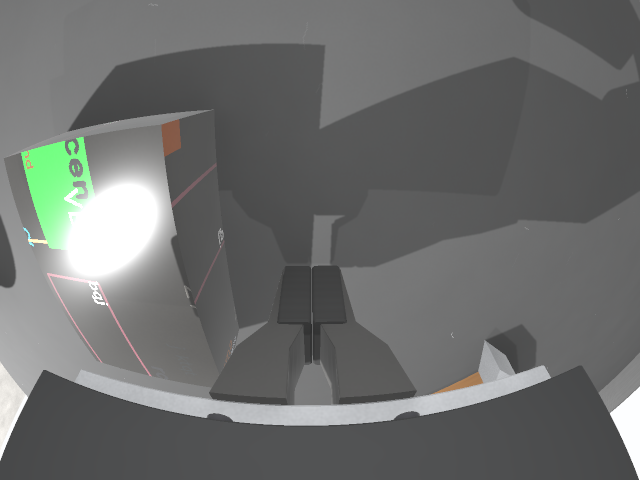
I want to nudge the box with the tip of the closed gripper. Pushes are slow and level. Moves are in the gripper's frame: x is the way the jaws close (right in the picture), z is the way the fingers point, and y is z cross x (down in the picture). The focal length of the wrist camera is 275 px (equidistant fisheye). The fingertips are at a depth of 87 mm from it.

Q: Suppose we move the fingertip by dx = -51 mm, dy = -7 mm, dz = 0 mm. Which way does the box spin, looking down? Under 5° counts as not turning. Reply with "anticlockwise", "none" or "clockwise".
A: none

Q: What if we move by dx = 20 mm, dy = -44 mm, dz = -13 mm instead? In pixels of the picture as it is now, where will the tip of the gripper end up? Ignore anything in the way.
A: (406, 169)

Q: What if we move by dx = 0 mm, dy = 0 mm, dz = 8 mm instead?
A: (311, 274)

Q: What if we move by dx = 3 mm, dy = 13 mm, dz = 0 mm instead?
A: (319, 316)
